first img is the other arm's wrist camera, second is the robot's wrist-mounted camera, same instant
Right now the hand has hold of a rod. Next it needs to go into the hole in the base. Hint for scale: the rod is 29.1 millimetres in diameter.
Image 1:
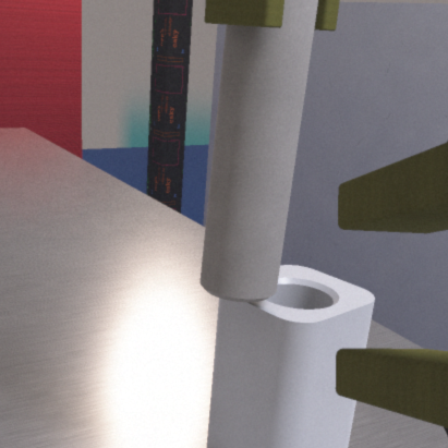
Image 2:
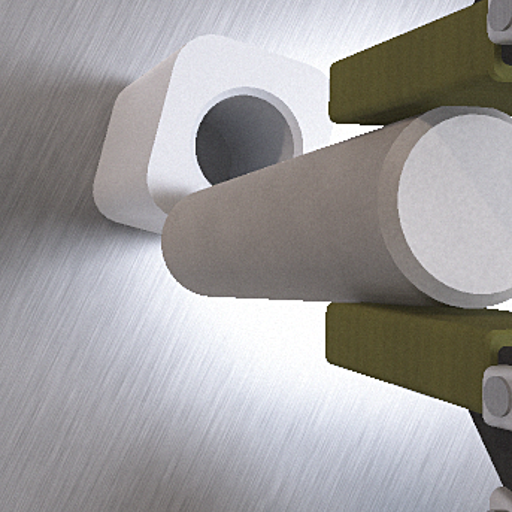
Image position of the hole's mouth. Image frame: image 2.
(247, 146)

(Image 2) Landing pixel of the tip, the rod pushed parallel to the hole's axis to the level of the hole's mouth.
(204, 242)

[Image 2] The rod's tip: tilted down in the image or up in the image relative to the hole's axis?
down

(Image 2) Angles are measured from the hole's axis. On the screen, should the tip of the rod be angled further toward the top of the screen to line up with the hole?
Yes

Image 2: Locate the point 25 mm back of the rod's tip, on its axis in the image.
(243, 238)

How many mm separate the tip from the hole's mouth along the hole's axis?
5 mm

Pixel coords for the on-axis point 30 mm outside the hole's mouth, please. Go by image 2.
(290, 135)

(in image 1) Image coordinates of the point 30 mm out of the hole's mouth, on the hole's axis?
(306, 220)

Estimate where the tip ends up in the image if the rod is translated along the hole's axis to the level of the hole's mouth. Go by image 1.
(236, 303)

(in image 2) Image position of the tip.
(211, 243)

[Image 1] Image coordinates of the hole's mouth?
(297, 292)

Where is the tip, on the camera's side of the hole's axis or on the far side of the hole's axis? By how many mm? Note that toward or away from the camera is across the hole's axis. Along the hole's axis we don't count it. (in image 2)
camera's side, 16 mm

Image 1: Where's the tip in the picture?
(237, 290)

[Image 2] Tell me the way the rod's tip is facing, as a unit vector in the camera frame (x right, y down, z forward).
[-0.22, 0.06, 0.97]

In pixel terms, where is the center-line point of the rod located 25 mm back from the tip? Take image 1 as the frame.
(245, 226)
